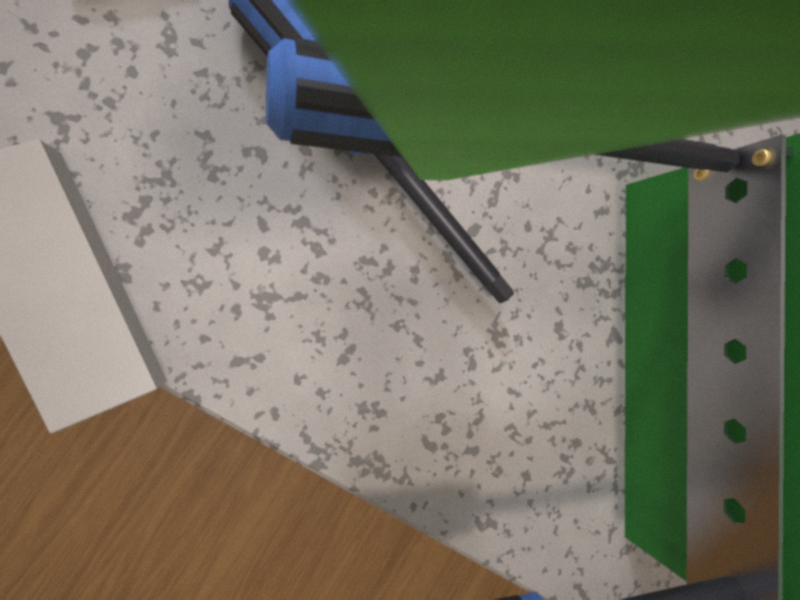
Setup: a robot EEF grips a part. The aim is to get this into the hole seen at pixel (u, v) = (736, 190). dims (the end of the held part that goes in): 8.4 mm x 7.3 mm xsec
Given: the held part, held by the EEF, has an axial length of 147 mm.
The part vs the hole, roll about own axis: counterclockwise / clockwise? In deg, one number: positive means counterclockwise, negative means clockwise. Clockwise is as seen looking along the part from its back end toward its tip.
-0.1
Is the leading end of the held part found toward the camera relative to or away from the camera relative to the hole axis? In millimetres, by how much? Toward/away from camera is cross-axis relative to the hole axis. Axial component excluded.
Away, 4.3 mm
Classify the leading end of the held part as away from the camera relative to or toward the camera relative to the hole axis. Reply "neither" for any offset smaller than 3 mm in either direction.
Away
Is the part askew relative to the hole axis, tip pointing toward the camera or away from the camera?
Away
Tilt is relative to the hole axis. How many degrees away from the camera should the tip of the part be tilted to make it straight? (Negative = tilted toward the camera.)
-4.3°
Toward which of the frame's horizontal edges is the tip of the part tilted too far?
Toward the bottom edge
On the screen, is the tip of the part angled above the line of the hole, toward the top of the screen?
No
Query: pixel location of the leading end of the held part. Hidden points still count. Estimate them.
(728, 160)
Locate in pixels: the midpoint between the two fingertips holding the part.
(434, 124)
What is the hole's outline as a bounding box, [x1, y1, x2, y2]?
[725, 177, 747, 203]
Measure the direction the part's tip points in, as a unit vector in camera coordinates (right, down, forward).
[0.94, 0.00, 0.34]
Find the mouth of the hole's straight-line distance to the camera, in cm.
18.8 cm
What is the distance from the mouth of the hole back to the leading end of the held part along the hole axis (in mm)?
1.7 mm
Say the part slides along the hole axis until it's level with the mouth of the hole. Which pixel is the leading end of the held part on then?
(732, 160)
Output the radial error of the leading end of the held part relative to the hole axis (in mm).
10.3 mm
